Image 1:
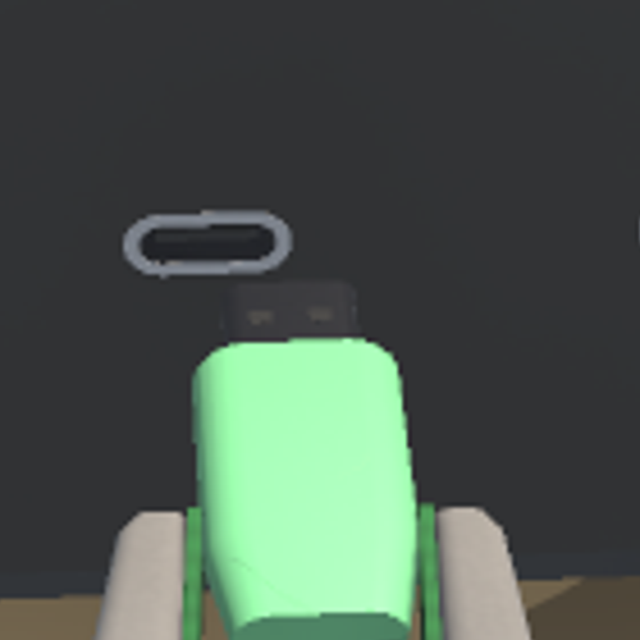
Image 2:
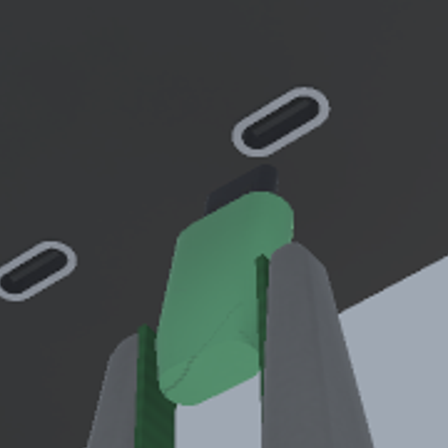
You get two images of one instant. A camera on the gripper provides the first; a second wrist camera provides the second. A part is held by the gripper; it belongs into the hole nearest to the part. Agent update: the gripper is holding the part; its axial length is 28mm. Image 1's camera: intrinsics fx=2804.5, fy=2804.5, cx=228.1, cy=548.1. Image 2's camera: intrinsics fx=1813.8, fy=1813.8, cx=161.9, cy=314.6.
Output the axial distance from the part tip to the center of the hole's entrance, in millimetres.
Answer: 6 mm
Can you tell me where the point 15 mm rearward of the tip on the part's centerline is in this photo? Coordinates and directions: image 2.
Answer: (226, 280)
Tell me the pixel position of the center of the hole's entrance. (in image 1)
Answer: (207, 243)
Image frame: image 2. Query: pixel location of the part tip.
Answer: (242, 186)
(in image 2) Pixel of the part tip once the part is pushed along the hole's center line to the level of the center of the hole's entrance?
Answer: (245, 150)
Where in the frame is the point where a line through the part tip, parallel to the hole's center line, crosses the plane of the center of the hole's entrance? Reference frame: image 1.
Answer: (283, 232)
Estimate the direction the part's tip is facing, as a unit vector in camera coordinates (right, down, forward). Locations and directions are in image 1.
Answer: [-0.05, -0.75, 0.66]
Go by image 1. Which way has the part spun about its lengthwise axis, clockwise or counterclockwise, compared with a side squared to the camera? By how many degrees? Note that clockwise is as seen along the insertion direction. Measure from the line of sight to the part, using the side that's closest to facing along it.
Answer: Clockwise, 4°
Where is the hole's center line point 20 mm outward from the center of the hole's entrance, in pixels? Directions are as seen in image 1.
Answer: (214, 458)
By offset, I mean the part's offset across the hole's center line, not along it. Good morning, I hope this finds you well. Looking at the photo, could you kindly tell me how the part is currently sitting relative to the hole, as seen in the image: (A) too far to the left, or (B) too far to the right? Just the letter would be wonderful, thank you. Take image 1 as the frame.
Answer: B
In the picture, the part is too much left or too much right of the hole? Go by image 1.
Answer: Too much right
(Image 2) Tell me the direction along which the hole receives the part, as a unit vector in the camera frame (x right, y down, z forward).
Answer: [0.08, -0.65, 0.75]
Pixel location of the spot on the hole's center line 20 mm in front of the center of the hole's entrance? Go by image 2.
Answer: (273, 249)
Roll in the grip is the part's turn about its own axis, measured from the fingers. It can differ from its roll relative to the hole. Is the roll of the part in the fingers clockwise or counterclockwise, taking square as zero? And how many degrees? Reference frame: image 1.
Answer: Clockwise, 1°
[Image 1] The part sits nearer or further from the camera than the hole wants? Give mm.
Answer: Nearer, 1 mm.
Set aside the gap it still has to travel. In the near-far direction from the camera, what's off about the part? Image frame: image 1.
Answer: It's too near the camera.
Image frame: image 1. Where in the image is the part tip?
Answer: (287, 293)
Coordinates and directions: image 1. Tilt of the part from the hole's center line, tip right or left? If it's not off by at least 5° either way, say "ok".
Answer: ok
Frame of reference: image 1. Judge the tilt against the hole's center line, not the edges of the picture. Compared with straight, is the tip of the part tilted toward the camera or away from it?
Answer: The tip is tilted 3° toward the camera.
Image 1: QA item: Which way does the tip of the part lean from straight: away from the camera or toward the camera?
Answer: The tip leans 3° toward the camera.
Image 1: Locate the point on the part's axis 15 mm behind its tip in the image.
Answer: (303, 469)
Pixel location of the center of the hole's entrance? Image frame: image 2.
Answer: (280, 122)
